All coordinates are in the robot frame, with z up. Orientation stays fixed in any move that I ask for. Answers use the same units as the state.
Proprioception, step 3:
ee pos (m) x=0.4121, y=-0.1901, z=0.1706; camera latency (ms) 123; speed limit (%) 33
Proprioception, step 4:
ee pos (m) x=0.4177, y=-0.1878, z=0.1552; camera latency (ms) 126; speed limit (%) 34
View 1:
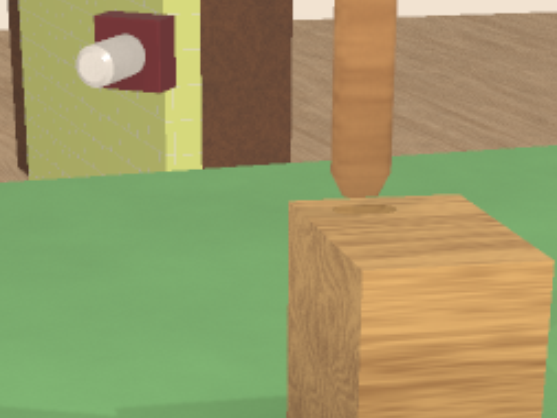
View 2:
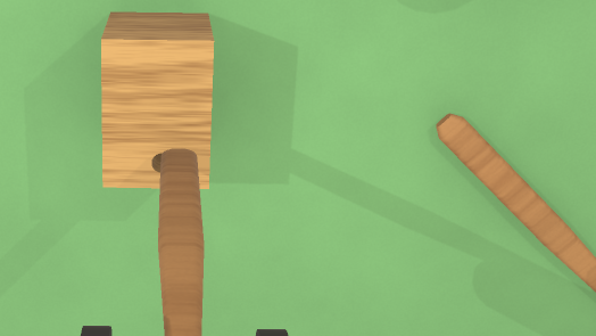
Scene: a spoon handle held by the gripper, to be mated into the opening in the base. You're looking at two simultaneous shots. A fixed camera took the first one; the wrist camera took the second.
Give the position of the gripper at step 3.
x=0.4121, y=-0.1901, z=0.1706

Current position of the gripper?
x=0.4177, y=-0.1878, z=0.1552

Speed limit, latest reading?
34%
